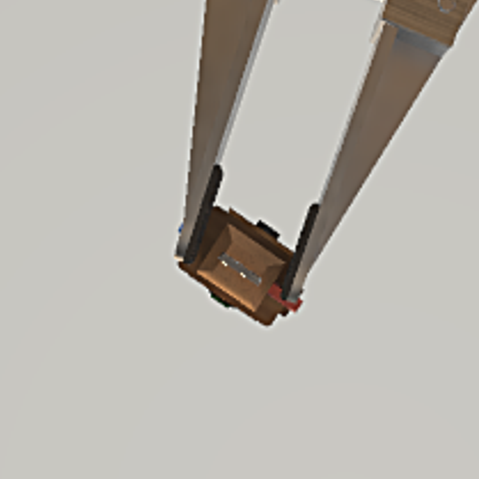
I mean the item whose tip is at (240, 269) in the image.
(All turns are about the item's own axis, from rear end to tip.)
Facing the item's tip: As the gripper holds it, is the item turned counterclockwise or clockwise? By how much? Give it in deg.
14 deg clockwise
